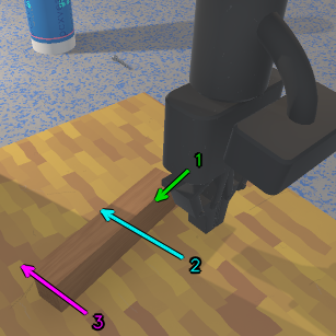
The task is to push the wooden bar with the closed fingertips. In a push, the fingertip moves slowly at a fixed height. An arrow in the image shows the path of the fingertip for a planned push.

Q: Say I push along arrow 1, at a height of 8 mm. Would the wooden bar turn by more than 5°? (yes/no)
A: no
